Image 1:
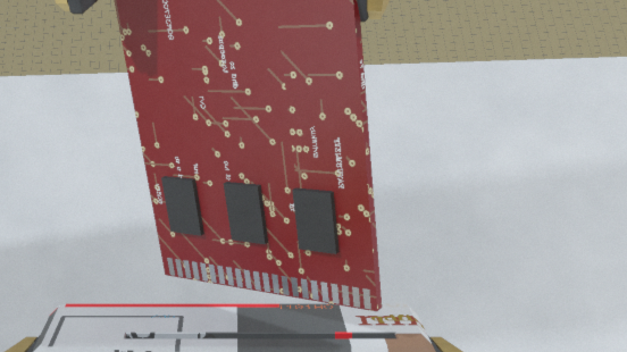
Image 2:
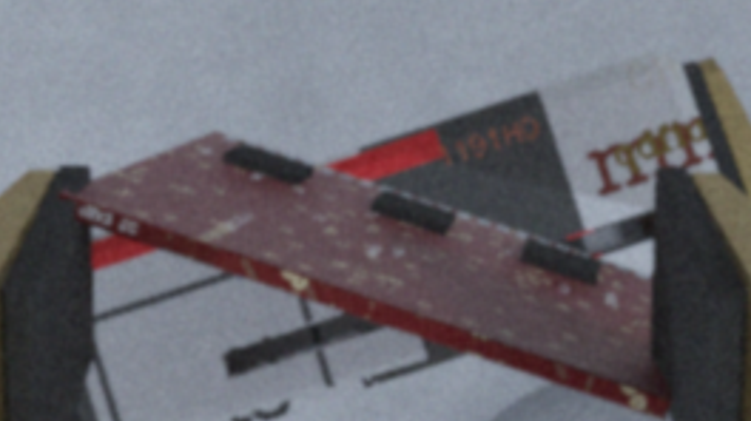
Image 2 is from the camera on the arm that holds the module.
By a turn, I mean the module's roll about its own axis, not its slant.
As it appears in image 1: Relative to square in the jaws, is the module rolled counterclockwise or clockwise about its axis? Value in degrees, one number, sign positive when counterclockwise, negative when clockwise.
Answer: -18
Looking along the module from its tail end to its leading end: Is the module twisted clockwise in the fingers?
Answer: yes
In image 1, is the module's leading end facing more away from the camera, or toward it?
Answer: away
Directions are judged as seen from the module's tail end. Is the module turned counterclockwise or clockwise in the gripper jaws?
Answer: clockwise
